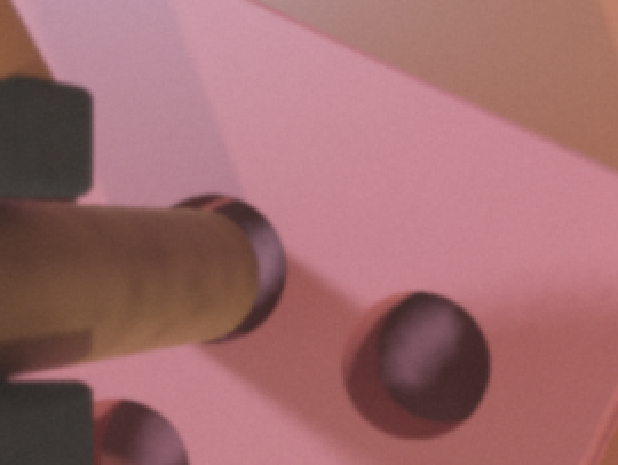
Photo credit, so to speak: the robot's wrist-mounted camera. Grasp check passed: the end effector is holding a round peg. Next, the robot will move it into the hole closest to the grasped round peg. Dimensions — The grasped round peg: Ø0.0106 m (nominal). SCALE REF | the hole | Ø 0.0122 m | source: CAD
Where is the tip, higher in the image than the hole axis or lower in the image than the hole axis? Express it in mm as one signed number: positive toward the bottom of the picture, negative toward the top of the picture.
0

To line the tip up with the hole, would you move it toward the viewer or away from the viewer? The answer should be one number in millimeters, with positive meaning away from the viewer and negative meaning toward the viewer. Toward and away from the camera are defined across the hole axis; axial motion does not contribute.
-1

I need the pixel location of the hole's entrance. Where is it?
(212, 268)

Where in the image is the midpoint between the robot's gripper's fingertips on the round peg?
(30, 288)

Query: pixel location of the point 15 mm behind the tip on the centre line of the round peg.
(75, 283)

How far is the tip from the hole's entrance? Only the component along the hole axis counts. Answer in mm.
1 mm

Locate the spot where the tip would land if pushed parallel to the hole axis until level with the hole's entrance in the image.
(205, 274)
